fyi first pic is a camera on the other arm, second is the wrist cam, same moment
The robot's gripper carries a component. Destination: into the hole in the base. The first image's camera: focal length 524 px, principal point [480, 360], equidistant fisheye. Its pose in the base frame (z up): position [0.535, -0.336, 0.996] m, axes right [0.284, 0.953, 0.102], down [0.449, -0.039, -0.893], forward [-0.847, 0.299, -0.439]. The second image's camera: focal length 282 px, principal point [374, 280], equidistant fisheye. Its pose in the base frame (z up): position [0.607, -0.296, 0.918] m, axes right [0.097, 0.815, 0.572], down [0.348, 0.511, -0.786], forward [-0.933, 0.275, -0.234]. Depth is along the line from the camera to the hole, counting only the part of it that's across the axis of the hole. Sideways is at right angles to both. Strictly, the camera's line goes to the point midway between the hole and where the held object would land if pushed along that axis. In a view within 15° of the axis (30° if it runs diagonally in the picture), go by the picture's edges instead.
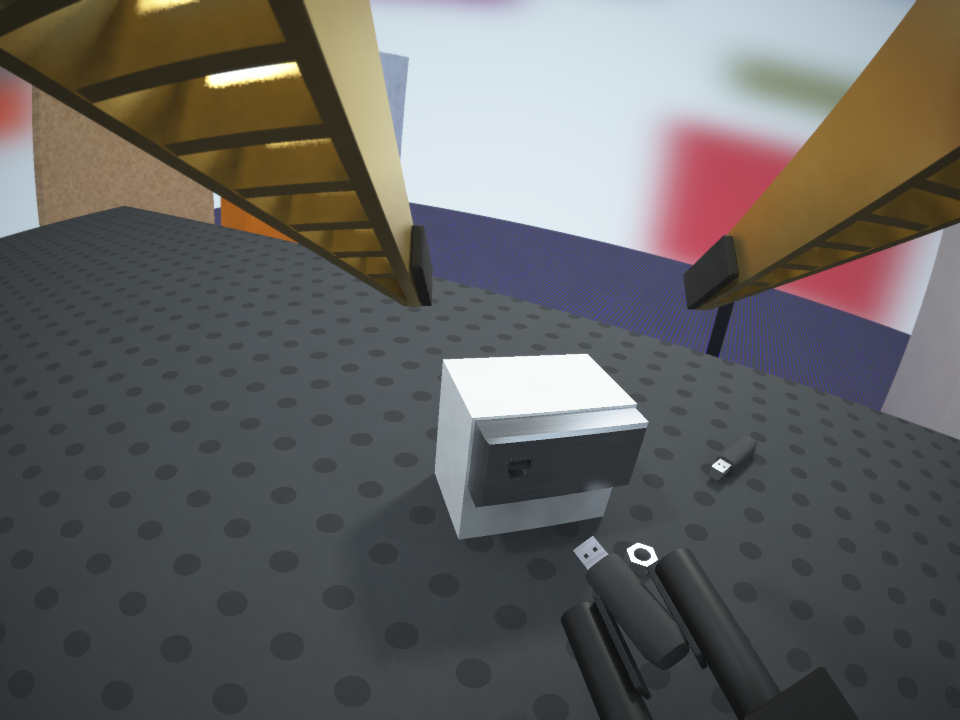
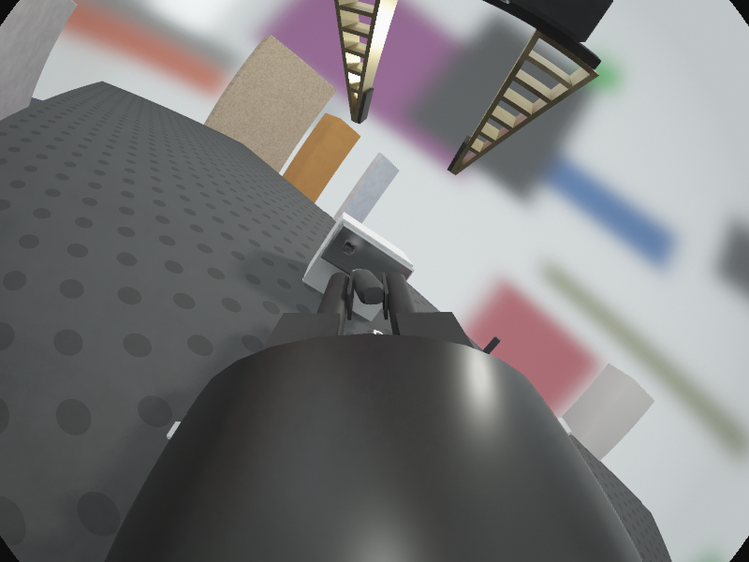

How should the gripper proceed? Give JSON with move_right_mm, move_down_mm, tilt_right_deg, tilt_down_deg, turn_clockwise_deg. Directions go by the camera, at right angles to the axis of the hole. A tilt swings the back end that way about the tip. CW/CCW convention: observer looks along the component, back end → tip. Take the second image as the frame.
{"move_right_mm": -5.7, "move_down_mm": -7.7, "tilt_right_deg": -5, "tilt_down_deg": 8, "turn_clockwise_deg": 35}
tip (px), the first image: [586, 548]
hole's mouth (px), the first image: [519, 468]
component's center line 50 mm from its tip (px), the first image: [670, 651]
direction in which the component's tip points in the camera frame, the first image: [-0.30, -0.29, 0.91]
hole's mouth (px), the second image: [348, 248]
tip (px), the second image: [358, 274]
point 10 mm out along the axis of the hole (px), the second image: [349, 251]
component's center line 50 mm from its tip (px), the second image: [373, 294]
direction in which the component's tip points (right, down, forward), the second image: [-0.19, -0.21, 0.96]
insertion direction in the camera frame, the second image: [-0.10, -0.35, 0.93]
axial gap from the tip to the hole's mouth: 41.9 mm
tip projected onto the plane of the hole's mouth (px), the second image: [356, 257]
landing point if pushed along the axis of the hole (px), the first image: [540, 472]
